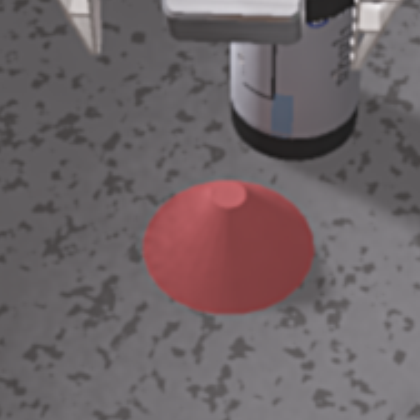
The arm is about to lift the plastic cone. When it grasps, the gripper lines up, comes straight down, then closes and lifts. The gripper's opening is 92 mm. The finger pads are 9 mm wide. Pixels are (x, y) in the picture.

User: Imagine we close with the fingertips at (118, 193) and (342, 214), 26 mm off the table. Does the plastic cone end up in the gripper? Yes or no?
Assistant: No
